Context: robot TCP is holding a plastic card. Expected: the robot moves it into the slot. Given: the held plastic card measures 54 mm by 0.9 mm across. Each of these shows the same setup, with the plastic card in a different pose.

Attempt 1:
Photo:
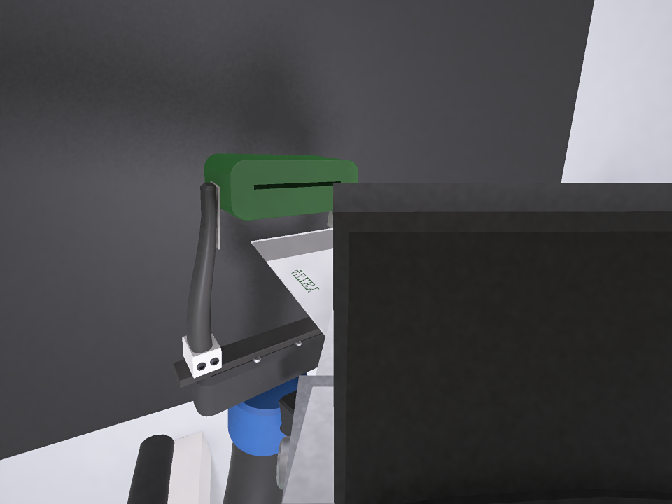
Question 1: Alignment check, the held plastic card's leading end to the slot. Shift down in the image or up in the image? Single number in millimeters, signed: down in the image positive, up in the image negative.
-22

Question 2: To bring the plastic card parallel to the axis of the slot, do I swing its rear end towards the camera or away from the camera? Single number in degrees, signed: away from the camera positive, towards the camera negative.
10

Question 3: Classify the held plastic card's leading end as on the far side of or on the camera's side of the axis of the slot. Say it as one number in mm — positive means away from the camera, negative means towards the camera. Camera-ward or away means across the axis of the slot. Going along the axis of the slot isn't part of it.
-5

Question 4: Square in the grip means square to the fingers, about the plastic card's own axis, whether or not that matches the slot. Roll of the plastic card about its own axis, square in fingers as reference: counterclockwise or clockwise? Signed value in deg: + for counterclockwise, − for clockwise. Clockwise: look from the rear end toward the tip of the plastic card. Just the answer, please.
0

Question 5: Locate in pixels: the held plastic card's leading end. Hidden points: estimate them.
[306, 232]

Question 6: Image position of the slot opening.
[301, 185]

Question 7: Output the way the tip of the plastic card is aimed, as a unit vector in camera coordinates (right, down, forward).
[-0.46, -0.34, 0.82]

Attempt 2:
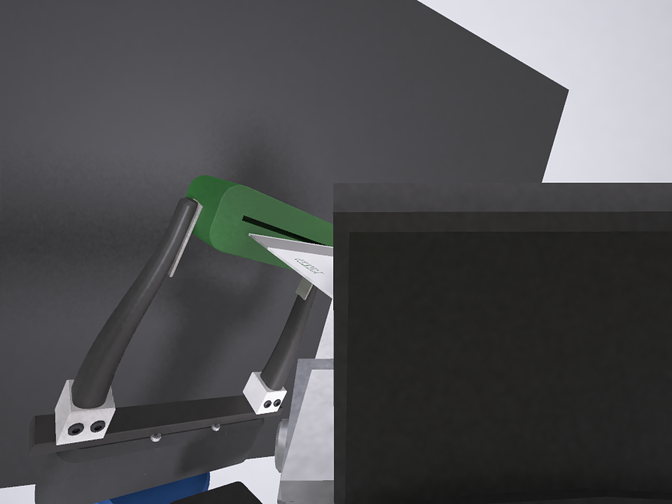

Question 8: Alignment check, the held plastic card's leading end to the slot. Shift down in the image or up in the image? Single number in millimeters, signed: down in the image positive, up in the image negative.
-1

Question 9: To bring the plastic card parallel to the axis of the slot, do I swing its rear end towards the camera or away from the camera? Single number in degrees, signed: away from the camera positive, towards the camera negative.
12

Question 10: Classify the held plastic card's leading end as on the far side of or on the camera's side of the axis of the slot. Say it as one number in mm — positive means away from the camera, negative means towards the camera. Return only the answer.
4

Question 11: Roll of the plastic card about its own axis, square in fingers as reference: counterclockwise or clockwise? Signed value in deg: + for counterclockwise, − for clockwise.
-19

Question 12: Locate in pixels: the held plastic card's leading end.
[302, 242]

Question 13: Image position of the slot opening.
[291, 235]

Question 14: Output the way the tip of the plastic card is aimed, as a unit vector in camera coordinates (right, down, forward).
[-0.51, -0.26, 0.82]

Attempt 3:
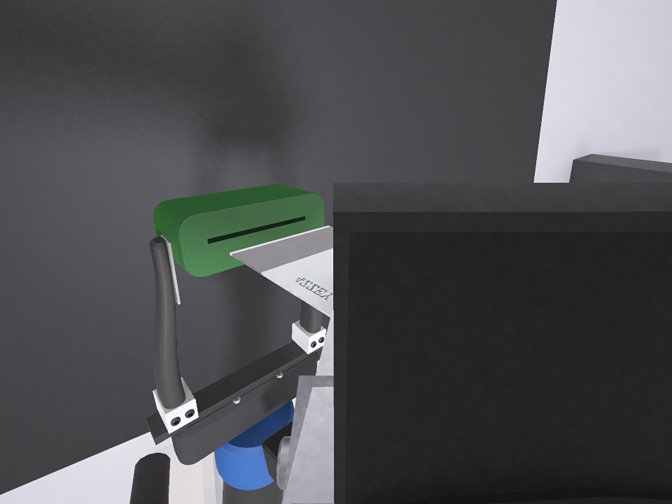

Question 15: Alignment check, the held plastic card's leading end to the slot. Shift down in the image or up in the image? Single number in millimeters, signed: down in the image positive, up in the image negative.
0

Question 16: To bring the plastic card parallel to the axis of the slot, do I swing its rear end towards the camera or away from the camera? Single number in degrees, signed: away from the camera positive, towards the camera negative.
0

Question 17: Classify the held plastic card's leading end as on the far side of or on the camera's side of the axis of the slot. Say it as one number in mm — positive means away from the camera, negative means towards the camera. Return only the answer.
0

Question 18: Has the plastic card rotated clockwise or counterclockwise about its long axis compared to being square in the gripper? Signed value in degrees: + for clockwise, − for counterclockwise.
0

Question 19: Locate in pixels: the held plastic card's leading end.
[284, 238]

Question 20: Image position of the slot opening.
[261, 228]

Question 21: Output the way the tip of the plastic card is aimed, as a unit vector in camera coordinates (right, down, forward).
[-0.68, -0.28, 0.68]

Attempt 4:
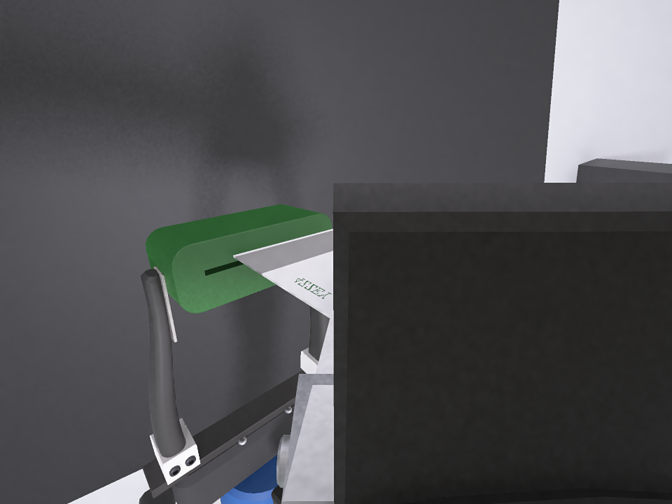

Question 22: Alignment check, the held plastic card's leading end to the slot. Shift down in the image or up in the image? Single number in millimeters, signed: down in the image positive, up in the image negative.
10

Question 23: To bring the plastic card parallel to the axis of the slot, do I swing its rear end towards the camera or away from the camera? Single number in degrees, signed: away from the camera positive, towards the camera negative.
1

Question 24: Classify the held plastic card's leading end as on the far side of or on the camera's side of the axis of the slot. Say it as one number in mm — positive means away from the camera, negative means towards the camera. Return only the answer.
7

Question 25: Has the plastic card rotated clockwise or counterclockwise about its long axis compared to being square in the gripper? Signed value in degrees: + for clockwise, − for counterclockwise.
0

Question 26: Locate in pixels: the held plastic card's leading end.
[287, 241]

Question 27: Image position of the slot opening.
[264, 255]

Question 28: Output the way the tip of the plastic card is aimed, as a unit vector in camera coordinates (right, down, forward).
[-0.65, -0.25, 0.72]

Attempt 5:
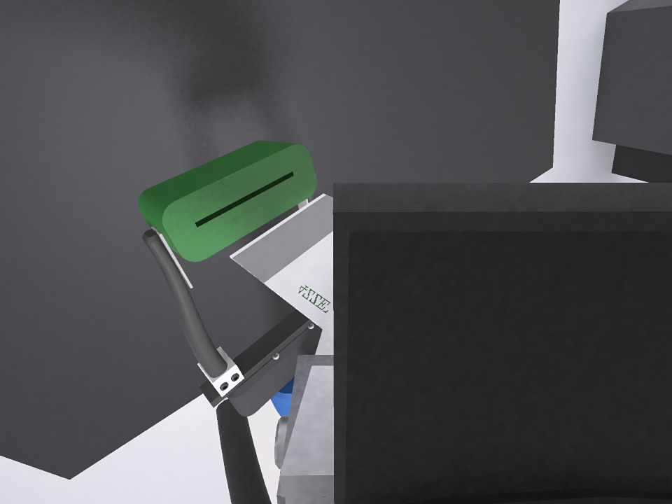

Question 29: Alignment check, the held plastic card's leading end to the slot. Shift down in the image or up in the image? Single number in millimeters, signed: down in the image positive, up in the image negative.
-6

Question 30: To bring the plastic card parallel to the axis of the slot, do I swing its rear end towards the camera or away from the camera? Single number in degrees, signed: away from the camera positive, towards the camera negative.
-5

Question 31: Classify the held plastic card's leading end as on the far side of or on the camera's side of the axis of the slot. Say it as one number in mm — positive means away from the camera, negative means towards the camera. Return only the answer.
7

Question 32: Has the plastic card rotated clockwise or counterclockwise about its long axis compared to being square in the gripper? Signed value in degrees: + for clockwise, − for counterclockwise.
-20

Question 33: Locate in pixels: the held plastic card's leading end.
[280, 222]

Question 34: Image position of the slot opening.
[248, 197]

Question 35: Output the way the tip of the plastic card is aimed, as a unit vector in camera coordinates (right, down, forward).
[-0.70, -0.38, 0.60]

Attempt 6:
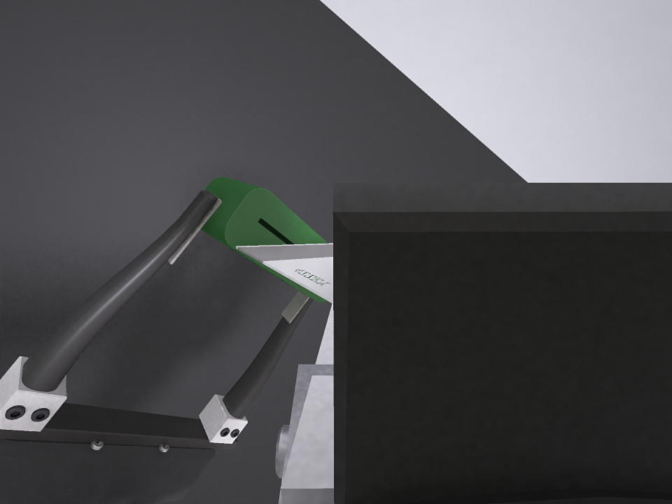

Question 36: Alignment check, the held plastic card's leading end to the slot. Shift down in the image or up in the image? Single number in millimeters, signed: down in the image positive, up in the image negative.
0

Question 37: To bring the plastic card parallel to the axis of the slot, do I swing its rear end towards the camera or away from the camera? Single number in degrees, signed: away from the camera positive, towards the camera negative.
6

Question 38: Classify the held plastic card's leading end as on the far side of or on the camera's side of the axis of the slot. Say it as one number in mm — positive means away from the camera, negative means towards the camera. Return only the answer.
-8

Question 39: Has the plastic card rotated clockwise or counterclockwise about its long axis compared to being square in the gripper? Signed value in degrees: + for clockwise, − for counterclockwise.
12

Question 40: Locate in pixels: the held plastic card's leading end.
[290, 245]

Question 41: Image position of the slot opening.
[297, 249]

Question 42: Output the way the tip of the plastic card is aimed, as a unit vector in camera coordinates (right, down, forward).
[-0.62, -0.23, 0.75]
